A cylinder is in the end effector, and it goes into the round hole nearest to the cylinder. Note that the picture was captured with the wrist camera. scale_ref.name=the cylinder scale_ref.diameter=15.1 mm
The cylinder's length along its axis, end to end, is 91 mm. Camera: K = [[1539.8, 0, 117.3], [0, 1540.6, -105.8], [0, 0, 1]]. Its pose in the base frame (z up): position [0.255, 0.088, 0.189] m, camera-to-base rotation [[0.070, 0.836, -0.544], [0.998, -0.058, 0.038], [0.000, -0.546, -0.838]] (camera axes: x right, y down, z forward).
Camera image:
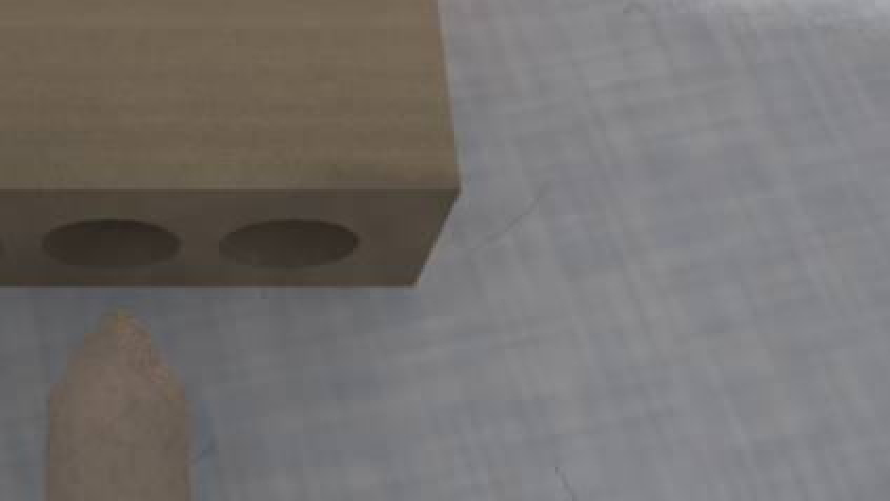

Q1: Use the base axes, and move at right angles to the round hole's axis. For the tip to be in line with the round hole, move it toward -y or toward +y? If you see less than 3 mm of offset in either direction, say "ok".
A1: ok

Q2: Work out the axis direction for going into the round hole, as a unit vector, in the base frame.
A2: [-1.00, 0.07, 0.00]

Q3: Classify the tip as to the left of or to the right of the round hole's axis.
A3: right

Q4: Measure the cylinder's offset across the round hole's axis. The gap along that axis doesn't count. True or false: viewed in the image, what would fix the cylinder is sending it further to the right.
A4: False

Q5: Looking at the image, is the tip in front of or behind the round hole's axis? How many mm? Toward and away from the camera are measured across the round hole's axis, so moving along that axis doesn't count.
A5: in front, 4 mm

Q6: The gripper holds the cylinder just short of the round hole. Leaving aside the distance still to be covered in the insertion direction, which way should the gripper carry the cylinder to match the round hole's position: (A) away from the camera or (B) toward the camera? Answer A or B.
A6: A

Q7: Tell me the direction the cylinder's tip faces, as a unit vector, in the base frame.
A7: [-1.00, 0.07, 0.00]

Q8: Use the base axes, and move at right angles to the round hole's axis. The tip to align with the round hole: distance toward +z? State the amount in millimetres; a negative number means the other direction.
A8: -4

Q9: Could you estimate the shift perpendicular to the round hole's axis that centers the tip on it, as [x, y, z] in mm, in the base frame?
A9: [-0.1, -0.8, -4.2]

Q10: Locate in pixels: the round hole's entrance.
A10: [110, 245]

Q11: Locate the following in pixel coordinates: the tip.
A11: [117, 315]

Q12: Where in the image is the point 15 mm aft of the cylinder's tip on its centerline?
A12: [117, 455]

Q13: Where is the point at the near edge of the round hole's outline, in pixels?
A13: [110, 219]

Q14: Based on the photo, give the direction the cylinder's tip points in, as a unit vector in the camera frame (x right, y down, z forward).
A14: [0.00, -0.84, 0.55]

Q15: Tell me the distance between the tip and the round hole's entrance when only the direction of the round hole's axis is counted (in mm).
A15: 10 mm

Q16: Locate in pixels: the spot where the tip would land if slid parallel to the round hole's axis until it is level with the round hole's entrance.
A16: [117, 232]

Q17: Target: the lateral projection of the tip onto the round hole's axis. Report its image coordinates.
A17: [110, 327]
